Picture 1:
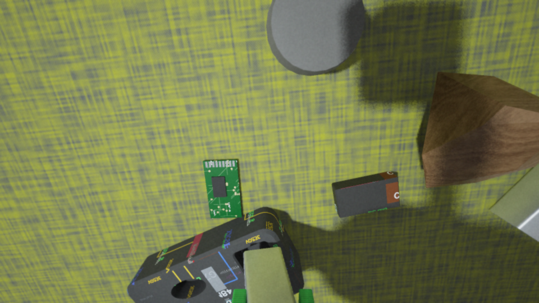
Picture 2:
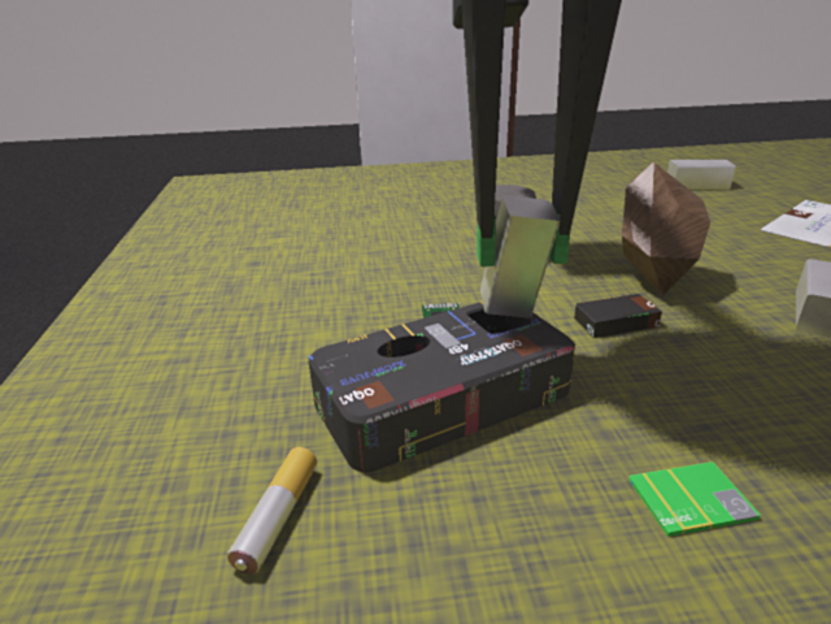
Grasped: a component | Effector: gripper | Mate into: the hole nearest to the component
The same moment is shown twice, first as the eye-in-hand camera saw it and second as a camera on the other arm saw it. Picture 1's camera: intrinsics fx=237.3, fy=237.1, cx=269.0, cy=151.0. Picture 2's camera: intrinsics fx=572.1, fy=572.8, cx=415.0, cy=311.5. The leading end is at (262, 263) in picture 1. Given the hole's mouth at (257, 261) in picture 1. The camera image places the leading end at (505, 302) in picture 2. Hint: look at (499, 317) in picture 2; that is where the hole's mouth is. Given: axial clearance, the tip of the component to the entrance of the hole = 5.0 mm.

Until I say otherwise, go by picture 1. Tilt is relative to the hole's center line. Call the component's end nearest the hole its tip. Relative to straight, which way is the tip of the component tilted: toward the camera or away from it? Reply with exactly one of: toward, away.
toward

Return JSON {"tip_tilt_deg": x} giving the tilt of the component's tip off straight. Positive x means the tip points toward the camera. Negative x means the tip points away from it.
{"tip_tilt_deg": 4}

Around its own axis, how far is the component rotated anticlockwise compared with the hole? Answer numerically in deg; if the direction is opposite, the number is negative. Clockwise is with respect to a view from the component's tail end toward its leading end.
-26

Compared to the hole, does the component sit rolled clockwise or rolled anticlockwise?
Clockwise

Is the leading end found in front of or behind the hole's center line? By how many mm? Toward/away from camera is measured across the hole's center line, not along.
In front, 4 mm

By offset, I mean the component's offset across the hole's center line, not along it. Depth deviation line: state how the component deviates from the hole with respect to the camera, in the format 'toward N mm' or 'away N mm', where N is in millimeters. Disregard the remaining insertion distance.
toward 4 mm

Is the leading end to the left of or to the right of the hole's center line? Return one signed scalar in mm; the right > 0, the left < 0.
+3

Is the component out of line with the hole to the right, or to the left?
right

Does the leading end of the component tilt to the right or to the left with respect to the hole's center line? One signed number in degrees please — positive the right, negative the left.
-9

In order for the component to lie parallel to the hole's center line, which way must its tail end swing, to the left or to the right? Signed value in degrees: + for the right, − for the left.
-9
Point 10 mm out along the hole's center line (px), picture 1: (256, 275)
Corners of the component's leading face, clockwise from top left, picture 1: (243, 251), (281, 246), (280, 273), (244, 278)
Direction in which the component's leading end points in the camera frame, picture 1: [-0.17, -0.38, 0.91]
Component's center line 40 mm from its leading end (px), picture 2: (527, 219)
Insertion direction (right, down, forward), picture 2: [0.02, 0.87, 0.49]
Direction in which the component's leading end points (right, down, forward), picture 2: [-0.14, 0.83, 0.55]
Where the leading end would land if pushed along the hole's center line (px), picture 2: (504, 312)
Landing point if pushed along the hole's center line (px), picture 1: (262, 256)

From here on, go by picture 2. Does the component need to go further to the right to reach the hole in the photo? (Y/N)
N

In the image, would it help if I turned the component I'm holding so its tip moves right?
Yes

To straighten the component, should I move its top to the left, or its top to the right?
Top to the left
